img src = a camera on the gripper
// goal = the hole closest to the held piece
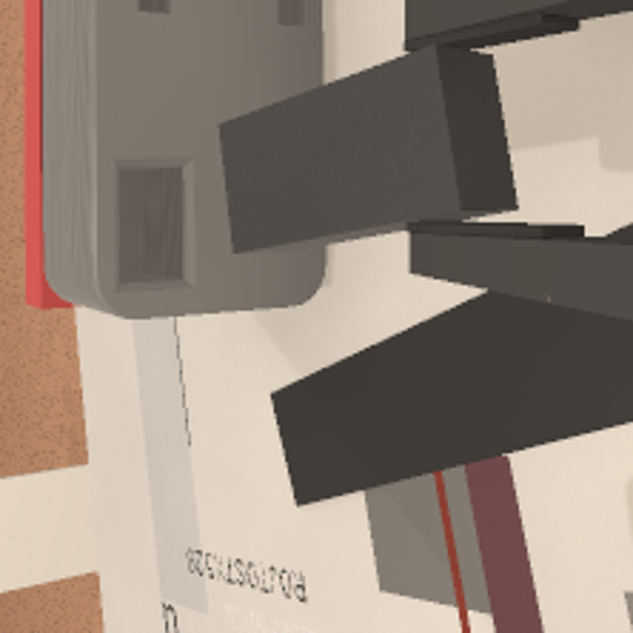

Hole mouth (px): (155, 224)
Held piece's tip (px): (254, 188)
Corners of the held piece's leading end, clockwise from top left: (218, 124), (275, 128), (290, 251), (232, 254)
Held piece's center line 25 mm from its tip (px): (345, 164)
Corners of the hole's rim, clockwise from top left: (122, 166), (186, 166), (188, 280), (123, 284)
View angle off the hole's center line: 26°
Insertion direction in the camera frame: [-0.47, 0.03, 0.88]
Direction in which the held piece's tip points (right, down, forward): [-0.61, 0.20, 0.76]
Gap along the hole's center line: 35.1 mm
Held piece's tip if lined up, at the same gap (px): (230, 228)
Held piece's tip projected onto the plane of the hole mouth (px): (177, 190)

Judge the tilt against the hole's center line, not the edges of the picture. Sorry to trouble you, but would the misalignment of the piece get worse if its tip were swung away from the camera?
No

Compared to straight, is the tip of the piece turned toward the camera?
Yes

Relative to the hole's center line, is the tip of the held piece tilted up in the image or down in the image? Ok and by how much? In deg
10° down

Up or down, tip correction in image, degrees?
Up 10°

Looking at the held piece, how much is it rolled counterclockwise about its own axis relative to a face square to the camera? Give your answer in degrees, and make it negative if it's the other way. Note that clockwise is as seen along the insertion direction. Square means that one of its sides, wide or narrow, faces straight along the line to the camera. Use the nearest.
-12

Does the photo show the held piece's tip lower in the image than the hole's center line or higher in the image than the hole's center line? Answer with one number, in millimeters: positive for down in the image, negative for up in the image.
-8.3

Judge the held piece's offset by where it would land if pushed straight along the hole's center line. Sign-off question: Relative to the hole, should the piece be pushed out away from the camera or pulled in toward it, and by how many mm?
In toward the camera, 5.6 mm

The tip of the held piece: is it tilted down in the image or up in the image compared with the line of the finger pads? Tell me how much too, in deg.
10° down

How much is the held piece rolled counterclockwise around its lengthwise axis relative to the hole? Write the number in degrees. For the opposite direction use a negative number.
0
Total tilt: 14°
